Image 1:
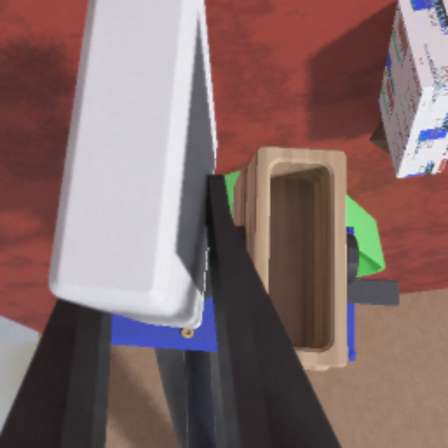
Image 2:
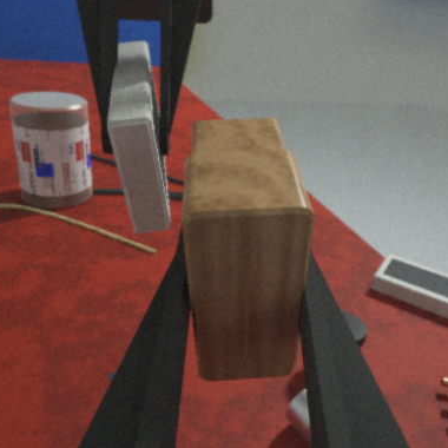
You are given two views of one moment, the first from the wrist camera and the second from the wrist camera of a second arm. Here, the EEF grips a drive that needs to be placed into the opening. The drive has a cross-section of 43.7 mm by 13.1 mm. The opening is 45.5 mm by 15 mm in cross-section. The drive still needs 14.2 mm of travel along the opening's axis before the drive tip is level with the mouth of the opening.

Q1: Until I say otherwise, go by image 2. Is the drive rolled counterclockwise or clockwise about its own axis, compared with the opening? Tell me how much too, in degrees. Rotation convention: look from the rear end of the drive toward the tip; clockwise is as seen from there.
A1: clockwise, 2.4°
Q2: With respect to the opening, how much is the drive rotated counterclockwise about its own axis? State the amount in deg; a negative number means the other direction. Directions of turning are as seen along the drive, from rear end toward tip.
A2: -2.4
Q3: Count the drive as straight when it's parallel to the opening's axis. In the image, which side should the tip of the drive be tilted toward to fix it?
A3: Left
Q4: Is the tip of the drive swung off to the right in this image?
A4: Yes.
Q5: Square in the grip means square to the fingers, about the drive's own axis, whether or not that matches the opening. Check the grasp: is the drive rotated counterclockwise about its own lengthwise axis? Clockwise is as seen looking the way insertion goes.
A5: no
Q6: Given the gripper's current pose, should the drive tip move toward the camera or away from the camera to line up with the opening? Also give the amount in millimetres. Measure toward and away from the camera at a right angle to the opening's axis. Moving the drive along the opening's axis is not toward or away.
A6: toward, 4.7 mm
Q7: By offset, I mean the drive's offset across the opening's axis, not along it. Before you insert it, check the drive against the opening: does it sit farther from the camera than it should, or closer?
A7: Farther
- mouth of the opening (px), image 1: x=300, y=251
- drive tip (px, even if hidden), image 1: x=180, y=228
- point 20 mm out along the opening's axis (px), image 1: x=318, y=239
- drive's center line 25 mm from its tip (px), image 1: x=170, y=205
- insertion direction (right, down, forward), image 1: [0.02, 0.25, 0.97]
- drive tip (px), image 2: x=141, y=183
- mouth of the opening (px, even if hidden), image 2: x=236, y=200
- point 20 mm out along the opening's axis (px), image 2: x=232, y=165
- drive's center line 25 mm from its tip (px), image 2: x=141, y=146
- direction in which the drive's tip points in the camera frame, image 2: [0.18, 0.61, -0.77]
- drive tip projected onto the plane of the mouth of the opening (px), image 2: x=137, y=209
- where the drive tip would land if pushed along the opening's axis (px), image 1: x=179, y=237
